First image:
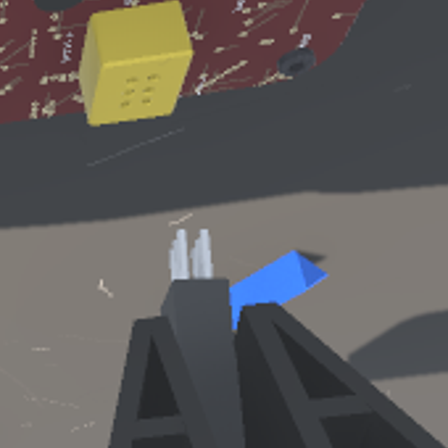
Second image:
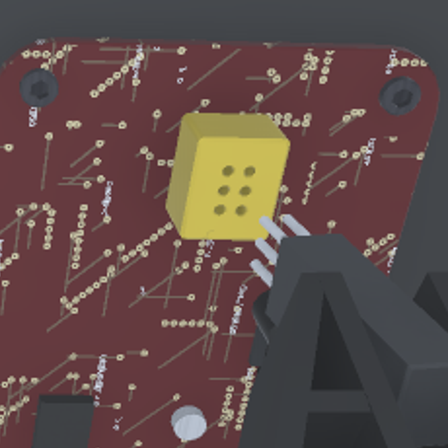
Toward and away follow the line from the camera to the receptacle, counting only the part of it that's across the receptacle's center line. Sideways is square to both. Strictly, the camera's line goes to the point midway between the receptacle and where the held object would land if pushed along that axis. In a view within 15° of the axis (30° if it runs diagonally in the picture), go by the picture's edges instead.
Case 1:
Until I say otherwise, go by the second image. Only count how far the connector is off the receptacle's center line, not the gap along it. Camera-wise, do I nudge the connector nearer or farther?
farther
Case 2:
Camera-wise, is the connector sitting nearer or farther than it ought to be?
nearer
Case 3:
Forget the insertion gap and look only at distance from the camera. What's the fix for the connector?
Move it away from the camera.
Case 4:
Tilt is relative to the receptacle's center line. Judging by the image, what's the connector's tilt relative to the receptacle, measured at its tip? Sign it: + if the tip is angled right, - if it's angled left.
-6.2°
